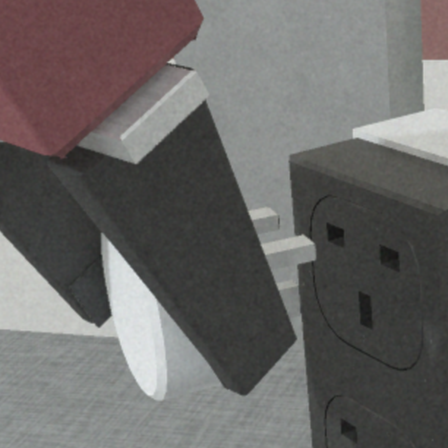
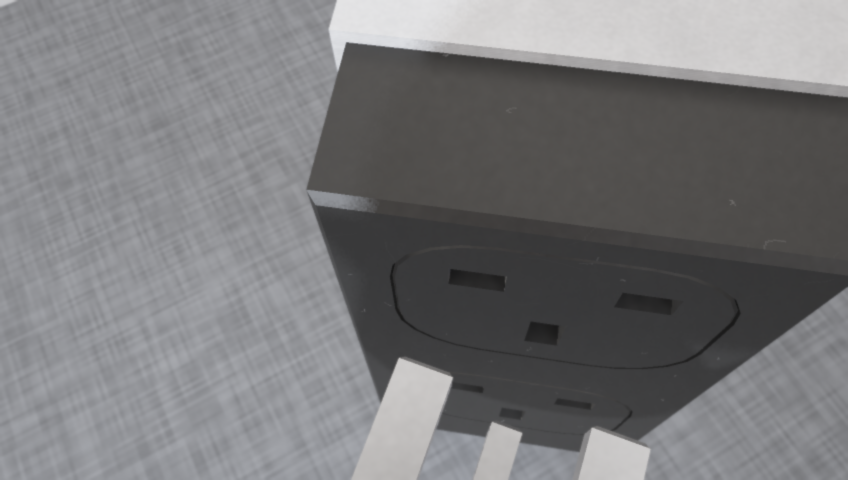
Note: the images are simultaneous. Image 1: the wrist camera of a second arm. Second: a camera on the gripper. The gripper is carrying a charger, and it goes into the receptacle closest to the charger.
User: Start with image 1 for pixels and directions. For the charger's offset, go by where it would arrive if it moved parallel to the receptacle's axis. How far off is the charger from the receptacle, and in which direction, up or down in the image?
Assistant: 8.3 mm up
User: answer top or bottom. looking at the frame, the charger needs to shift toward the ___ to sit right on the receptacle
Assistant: bottom
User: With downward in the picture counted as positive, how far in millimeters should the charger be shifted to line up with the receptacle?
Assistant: +8.3 mm
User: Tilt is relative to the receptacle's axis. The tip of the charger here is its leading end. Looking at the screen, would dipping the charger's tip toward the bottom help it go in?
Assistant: No
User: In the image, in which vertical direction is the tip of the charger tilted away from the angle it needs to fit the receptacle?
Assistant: Down
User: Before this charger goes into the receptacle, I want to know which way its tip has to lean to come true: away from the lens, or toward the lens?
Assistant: Away from the lens
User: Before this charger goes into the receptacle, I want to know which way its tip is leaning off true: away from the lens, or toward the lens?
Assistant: Toward the lens
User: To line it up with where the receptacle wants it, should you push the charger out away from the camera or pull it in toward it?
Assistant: Pull in
